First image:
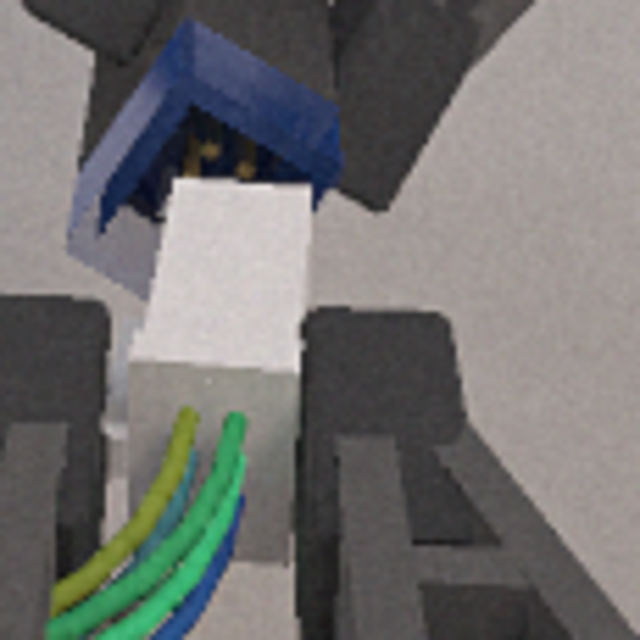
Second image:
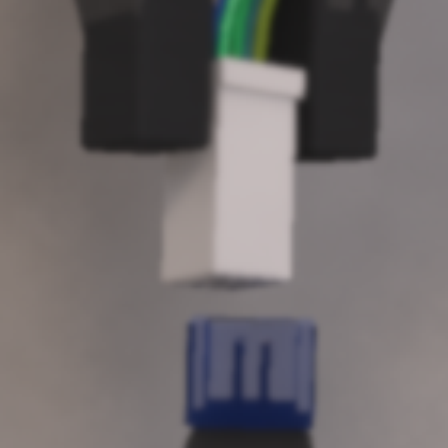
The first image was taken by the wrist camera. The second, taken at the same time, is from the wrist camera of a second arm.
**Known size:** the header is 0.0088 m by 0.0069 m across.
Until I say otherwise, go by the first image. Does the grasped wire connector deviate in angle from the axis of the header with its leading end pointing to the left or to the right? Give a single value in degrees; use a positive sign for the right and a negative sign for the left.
4
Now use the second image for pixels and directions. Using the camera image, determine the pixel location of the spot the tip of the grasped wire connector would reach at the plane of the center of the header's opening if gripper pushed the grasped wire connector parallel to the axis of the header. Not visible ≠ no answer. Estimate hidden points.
(223, 319)
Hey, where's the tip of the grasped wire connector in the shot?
(224, 283)
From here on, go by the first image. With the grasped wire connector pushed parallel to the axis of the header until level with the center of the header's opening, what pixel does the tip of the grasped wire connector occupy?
(241, 231)
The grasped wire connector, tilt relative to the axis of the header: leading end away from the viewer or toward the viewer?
toward
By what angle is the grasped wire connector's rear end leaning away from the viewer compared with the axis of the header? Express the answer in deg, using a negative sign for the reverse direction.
7
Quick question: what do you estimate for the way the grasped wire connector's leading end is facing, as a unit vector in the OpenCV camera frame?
[0.12, -0.40, 0.91]
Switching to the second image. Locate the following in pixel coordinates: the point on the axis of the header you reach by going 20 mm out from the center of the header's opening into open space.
(259, 56)
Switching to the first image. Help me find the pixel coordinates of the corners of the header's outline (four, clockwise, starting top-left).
(192, 103), (311, 175), (213, 313), (95, 243)
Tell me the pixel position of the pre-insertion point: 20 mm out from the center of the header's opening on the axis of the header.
(194, 416)
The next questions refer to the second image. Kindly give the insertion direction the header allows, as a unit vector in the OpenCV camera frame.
[-0.02, 1.00, 0.00]
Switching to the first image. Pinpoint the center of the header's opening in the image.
(202, 209)
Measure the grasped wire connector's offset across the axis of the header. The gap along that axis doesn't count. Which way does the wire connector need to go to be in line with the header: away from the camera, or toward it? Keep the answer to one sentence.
It needs to go toward the camera.
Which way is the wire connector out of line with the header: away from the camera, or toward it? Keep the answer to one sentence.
It is out of line away from the camera.
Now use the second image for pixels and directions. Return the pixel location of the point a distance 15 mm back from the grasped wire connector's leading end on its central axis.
(230, 90)
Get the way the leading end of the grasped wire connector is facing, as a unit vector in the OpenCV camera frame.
[-0.03, 0.99, -0.14]
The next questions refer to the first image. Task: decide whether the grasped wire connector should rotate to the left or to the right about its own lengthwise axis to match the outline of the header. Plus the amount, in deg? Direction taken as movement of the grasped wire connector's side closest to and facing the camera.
right, 31°
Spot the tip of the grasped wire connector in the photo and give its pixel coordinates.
(241, 256)
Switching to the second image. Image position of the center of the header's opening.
(252, 320)
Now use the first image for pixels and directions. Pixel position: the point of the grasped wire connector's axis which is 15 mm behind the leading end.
(213, 449)
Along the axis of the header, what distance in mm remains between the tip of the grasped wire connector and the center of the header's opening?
3 mm
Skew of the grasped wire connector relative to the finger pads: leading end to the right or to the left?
right
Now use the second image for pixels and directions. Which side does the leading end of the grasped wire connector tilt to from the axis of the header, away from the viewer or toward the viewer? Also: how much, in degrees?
toward, 8°
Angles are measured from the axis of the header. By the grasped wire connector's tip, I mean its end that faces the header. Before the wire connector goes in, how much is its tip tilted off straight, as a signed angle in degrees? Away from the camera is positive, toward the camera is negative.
-8°
